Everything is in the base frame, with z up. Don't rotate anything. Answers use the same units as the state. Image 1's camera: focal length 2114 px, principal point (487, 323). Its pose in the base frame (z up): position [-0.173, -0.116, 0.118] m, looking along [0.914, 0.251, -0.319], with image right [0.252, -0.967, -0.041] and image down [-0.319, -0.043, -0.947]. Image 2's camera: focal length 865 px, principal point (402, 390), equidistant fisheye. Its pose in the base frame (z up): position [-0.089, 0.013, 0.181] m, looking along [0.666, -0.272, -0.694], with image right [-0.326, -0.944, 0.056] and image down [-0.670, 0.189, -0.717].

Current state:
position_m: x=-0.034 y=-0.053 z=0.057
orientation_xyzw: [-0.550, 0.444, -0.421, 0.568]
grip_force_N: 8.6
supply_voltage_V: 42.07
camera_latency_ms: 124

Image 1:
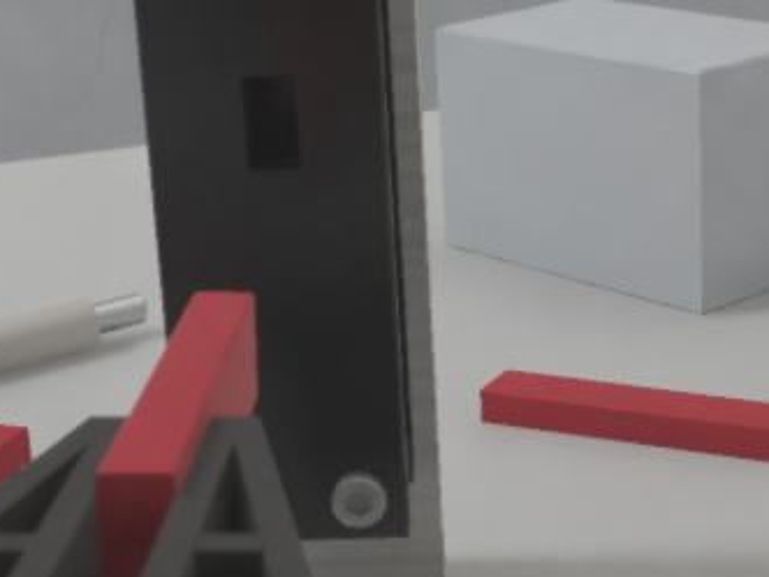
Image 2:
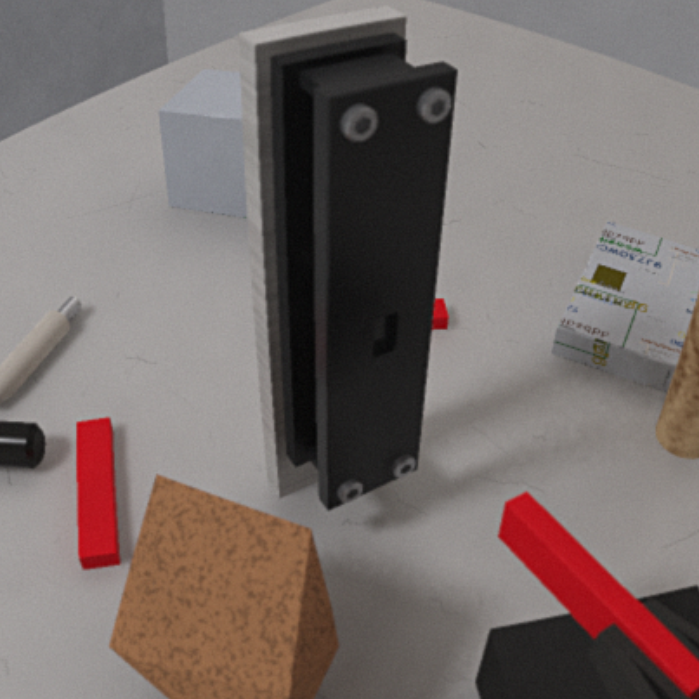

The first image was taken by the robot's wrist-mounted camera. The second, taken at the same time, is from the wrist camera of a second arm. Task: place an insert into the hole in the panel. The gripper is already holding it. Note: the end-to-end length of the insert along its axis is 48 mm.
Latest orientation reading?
[-0.550, 0.444, -0.421, 0.568]
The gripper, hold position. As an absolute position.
x=-0.034 y=-0.053 z=0.057
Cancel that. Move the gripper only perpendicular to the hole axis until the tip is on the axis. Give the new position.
x=-0.034 y=-0.053 z=0.067
